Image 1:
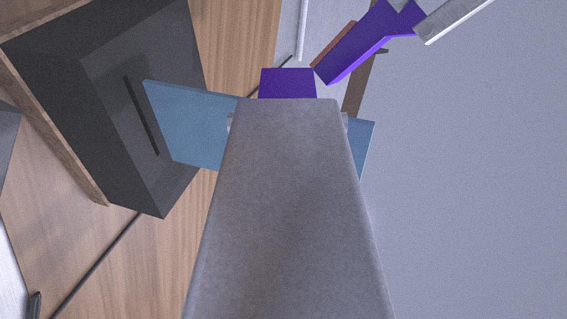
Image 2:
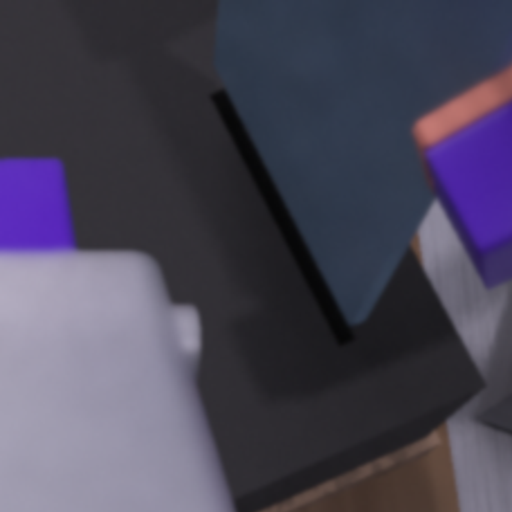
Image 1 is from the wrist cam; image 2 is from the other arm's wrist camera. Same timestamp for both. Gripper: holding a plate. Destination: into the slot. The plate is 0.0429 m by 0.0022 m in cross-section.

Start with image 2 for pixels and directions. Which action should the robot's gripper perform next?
It's lined up and straight, so slide it straight in.
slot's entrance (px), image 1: (143, 120)
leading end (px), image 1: (160, 124)
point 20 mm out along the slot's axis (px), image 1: (183, 129)
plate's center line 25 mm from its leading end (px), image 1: (212, 135)
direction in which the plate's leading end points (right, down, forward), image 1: [-0.95, -0.22, 0.23]
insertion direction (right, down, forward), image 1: [-0.95, -0.22, 0.23]
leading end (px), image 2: (287, 189)
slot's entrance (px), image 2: (280, 214)
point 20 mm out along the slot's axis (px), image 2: (297, 153)
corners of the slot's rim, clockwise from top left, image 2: (208, 95), (224, 87), (356, 339), (339, 347)
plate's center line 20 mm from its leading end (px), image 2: (305, 121)
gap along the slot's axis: 8.6 mm
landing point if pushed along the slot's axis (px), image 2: (280, 213)
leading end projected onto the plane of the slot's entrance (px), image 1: (143, 120)
